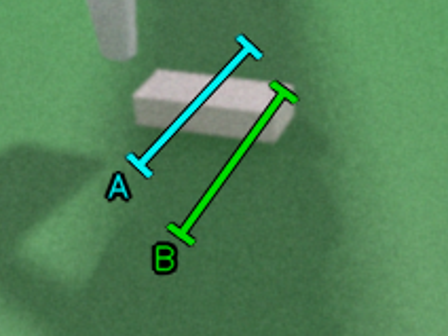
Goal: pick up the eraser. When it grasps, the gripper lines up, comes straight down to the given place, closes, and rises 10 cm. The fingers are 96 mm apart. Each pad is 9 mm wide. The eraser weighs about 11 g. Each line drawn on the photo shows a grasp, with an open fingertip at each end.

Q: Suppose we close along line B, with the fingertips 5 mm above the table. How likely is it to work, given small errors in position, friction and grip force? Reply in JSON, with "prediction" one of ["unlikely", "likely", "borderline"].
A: {"prediction": "unlikely"}
